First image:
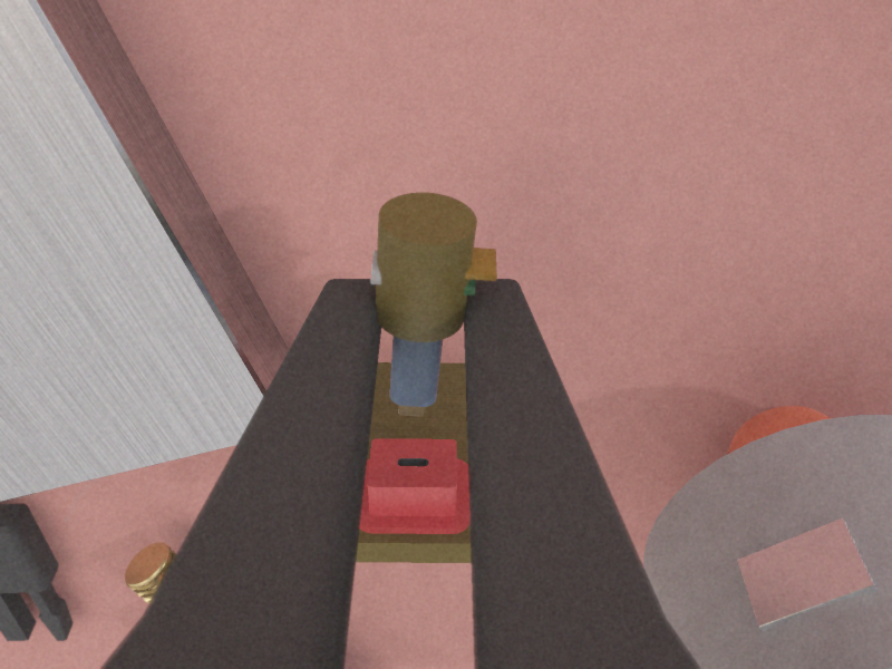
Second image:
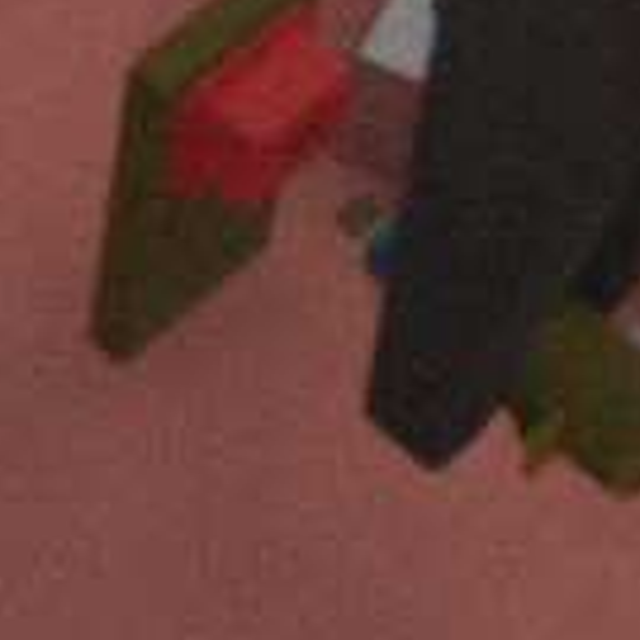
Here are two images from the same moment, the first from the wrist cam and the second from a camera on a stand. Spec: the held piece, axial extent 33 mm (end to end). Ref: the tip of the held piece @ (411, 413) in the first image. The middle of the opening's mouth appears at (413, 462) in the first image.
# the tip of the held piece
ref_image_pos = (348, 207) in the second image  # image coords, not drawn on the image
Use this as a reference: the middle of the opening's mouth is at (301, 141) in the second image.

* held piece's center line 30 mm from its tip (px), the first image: (426, 237)
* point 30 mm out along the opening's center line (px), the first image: (408, 277)
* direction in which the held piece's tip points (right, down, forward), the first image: [-0.08, 0.72, 0.69]
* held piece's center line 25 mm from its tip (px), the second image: (583, 387)
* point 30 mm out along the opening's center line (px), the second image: (598, 366)
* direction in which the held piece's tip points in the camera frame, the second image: [-0.61, -0.53, 0.59]
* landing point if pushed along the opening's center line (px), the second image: (297, 168)
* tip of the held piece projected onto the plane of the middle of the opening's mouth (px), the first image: (412, 442)

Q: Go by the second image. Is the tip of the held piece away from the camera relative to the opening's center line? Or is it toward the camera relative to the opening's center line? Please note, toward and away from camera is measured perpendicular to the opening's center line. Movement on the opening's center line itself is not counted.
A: away

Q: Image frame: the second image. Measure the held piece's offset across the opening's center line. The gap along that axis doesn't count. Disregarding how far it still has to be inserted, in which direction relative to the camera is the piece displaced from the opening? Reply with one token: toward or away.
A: away

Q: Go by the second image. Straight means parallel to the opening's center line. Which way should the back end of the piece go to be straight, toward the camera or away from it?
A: Away from the camera, by 8°.

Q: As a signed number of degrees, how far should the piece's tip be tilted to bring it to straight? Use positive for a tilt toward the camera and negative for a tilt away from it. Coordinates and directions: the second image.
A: +8°

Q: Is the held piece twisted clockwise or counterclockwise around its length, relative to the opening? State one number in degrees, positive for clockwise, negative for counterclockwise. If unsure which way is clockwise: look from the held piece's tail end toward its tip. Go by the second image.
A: 0

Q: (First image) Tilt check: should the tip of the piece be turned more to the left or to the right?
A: right

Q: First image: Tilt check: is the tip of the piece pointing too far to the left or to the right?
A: left

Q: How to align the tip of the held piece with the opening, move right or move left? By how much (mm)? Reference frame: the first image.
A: 0 mm

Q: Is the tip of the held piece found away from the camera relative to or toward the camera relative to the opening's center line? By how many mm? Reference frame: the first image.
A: away, 4 mm

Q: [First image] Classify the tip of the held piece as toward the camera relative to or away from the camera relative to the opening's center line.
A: away
